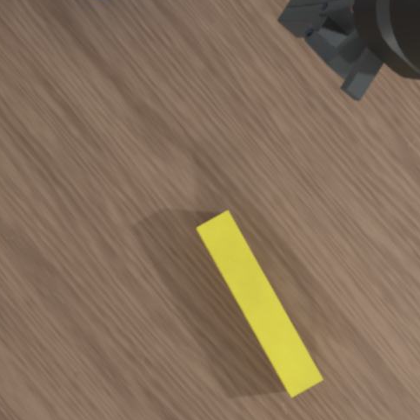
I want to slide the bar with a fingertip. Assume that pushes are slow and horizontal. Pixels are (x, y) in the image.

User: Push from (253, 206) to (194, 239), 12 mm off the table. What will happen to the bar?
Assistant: It slides, and turns counterclockwise by about 25° (seen from above).
